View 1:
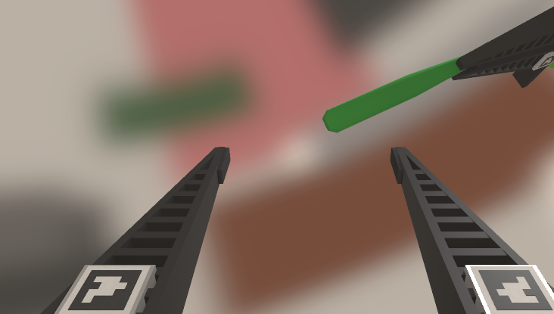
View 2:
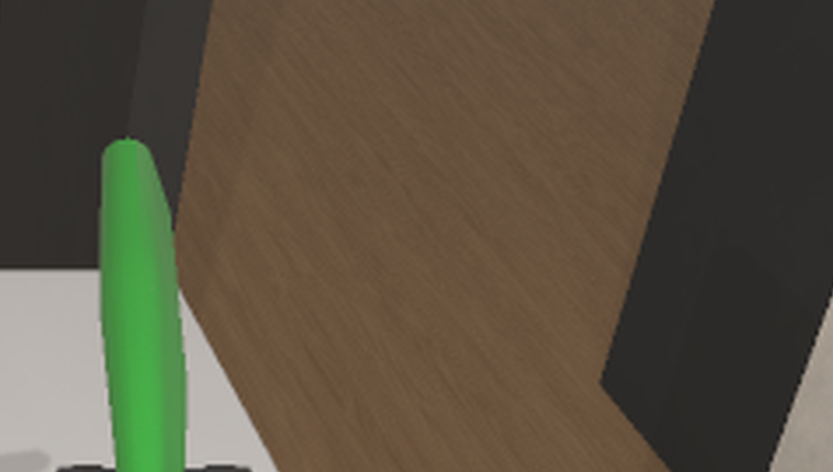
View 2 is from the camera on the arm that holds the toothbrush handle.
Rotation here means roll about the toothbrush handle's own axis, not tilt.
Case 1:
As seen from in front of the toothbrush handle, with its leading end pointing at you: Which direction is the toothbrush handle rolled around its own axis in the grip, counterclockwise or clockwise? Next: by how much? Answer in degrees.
clockwise, 18°
